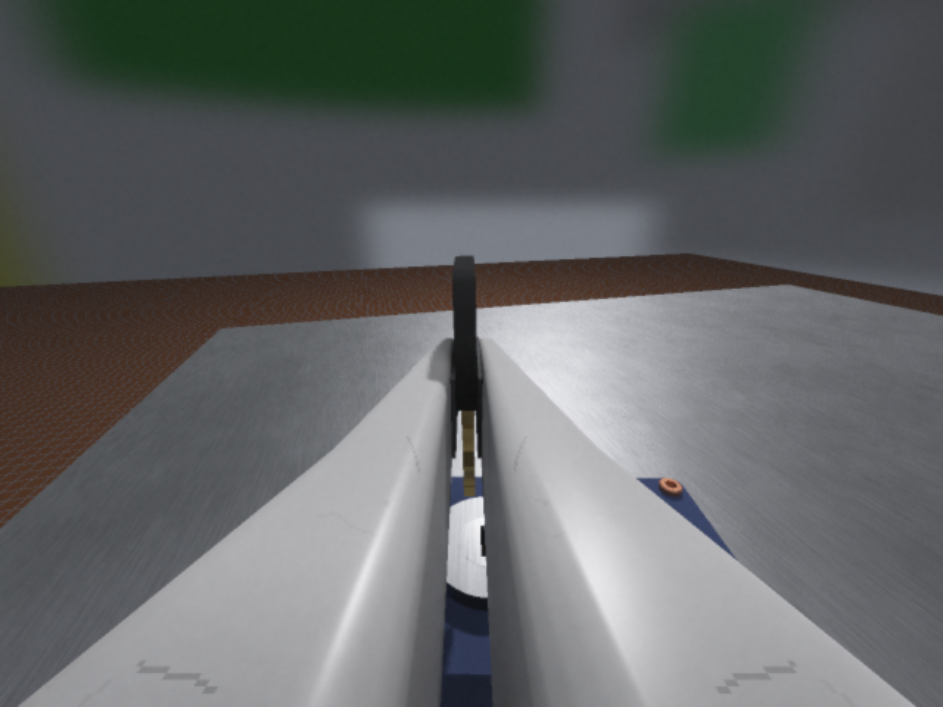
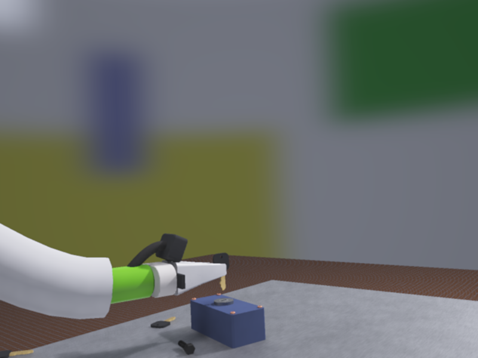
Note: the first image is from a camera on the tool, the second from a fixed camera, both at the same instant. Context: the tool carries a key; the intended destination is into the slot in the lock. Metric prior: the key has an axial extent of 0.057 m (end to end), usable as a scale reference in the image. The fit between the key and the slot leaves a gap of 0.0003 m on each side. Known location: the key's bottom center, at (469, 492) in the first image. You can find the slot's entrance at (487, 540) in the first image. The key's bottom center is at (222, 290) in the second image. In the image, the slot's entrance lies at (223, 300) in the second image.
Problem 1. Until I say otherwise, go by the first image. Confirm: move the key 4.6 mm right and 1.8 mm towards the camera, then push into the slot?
Yes. It's already straight, so go ahead.
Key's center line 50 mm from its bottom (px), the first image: (465, 296)
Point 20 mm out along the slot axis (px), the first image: (488, 480)
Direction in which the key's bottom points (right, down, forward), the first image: [0.02, 0.91, 0.42]
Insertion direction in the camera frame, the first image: [0.01, 0.91, 0.41]
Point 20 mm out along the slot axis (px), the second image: (223, 287)
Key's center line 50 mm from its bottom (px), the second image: (220, 257)
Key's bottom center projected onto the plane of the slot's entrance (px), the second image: (223, 299)
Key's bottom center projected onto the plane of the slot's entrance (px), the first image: (469, 533)
